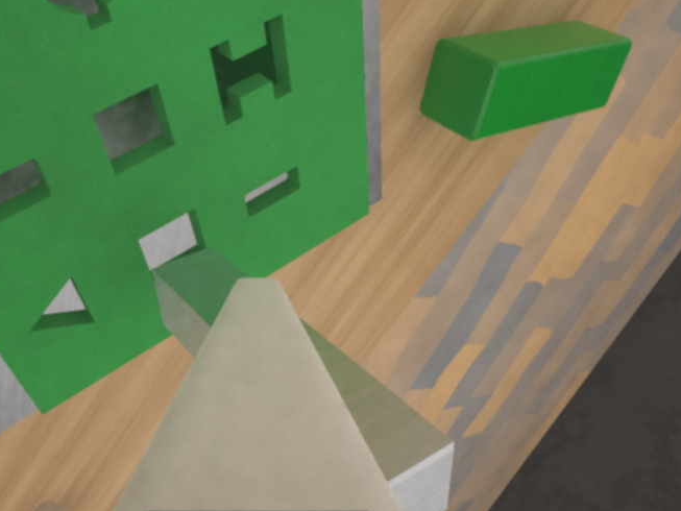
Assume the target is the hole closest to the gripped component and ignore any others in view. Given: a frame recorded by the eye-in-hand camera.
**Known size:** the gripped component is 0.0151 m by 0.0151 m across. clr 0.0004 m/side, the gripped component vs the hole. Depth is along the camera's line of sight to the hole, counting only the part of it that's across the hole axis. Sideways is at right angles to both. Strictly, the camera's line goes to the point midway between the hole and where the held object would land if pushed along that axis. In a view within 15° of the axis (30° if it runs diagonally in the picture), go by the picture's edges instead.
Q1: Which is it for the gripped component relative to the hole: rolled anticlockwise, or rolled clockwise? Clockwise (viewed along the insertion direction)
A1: clockwise

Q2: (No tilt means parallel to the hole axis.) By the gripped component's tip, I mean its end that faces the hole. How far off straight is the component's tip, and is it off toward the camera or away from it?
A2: 9°, away from the camera

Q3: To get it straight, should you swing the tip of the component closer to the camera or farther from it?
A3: closer

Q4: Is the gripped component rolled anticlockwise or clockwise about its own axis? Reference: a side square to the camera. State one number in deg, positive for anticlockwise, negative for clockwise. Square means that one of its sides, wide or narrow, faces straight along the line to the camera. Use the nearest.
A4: -30

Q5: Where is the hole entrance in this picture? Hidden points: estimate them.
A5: [175, 248]

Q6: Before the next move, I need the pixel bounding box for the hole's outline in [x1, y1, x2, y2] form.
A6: [138, 208, 208, 286]

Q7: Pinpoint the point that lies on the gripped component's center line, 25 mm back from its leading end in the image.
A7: [240, 336]

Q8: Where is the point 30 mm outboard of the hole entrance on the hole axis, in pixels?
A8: [242, 317]

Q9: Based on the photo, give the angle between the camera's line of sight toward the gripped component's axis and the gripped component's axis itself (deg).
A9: 38

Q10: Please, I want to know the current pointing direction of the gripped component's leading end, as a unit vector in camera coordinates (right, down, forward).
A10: [-0.53, -0.45, 0.72]

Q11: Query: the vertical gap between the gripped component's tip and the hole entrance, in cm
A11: 1.29

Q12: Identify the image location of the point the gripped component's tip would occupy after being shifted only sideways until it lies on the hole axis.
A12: [202, 276]

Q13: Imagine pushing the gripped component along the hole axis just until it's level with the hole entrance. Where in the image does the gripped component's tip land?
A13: [158, 255]
